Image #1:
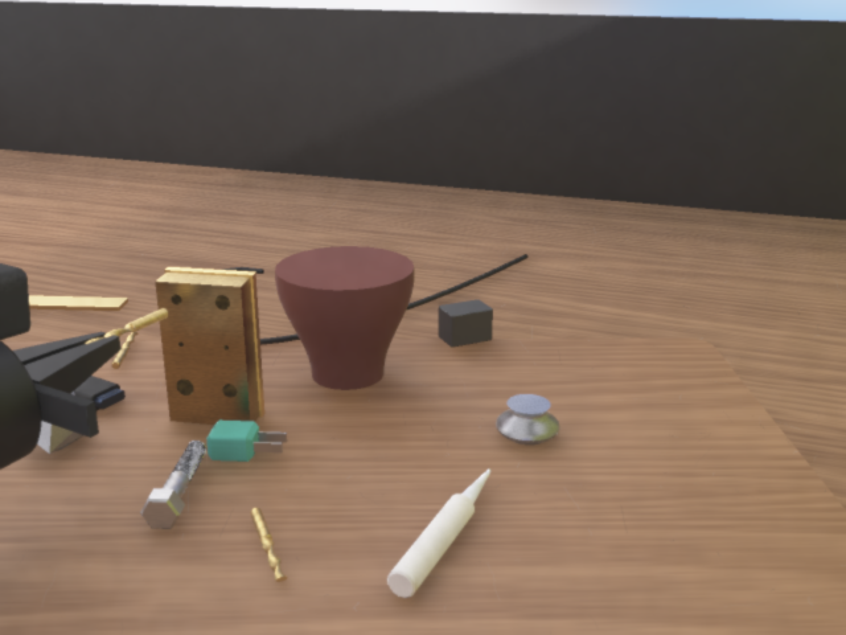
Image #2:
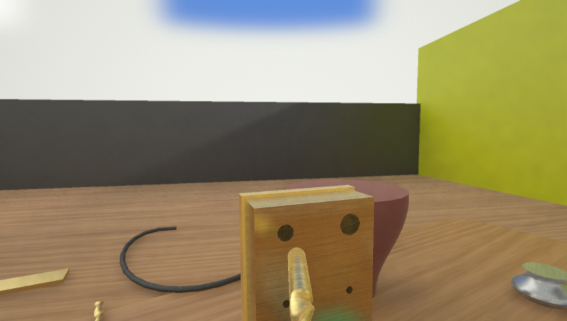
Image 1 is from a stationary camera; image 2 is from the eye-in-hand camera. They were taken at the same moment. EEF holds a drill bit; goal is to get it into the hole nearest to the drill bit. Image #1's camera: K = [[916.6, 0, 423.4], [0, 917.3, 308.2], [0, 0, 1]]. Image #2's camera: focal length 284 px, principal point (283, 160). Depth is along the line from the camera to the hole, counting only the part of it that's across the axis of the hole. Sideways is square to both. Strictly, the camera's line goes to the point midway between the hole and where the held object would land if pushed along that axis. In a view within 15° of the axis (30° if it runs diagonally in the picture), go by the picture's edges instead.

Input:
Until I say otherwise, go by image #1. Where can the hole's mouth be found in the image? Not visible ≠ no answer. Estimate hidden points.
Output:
(176, 299)
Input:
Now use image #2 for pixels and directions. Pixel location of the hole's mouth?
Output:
(285, 232)
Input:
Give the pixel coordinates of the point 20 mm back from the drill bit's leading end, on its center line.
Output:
(299, 285)
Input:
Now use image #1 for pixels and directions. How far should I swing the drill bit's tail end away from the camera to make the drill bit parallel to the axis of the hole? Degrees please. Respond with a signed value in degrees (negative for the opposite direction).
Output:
-15
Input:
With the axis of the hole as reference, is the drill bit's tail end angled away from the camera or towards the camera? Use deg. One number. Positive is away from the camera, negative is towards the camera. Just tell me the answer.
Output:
15
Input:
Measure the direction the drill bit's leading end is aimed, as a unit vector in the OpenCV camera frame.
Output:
[0.49, -0.32, 0.82]
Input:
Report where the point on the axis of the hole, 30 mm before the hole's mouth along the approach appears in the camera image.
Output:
(155, 317)
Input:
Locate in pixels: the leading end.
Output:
(165, 312)
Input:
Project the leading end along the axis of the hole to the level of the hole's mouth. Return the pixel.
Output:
(175, 304)
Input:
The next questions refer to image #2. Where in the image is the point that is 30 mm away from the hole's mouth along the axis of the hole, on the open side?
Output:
(319, 264)
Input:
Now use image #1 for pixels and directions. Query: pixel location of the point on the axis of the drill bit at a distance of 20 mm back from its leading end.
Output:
(140, 323)
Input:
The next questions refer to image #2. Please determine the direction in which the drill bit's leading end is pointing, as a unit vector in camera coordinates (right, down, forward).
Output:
[0.00, -0.09, 1.00]
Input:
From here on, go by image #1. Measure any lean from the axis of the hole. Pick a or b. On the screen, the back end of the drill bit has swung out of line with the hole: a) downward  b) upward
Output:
b
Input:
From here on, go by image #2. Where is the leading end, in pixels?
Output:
(296, 255)
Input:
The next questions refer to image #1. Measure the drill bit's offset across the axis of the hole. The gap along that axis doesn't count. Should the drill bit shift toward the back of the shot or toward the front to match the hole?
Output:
Toward the front
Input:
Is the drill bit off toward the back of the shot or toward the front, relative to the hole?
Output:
Toward the back
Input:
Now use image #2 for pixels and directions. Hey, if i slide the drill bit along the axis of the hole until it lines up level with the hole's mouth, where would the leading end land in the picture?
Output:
(282, 241)
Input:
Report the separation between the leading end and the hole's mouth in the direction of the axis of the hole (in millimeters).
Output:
14.5
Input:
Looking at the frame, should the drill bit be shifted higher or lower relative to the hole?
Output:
Higher
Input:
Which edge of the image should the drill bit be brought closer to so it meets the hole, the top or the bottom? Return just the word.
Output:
top
